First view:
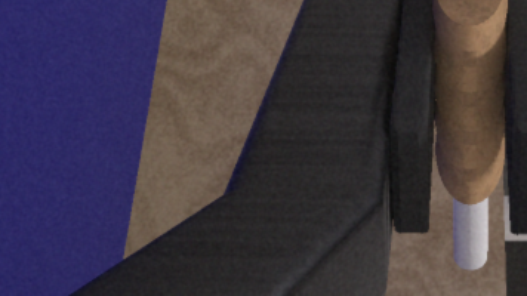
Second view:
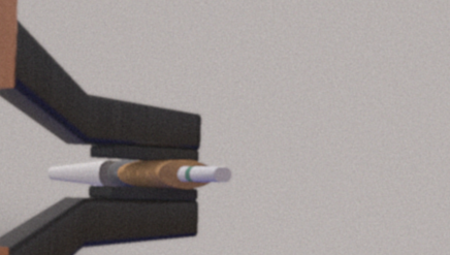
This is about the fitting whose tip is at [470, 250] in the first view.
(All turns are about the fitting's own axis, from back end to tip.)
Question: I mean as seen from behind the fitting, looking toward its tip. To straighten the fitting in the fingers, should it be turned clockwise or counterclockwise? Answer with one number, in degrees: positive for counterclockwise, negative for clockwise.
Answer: 0
